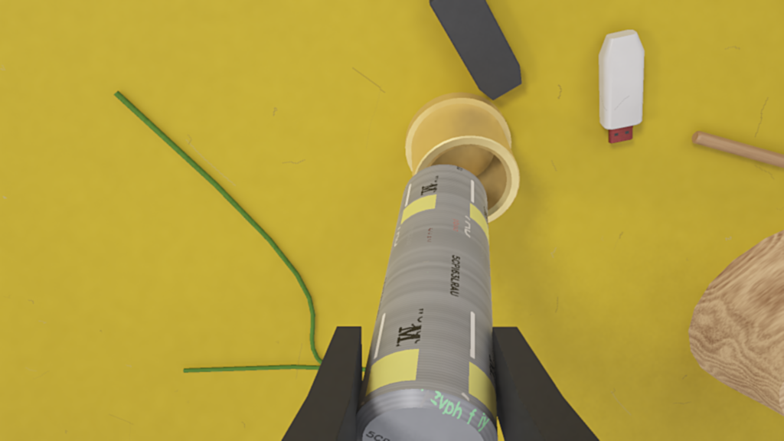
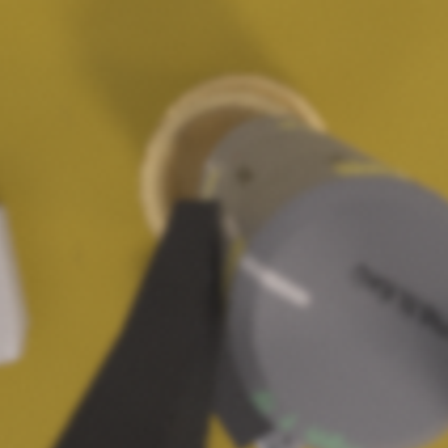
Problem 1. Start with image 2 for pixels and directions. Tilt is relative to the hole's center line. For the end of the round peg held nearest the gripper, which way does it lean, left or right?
right
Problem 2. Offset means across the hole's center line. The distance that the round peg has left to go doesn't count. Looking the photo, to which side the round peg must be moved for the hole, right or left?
Left
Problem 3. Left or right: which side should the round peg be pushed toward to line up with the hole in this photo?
left
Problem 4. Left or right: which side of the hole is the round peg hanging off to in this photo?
right
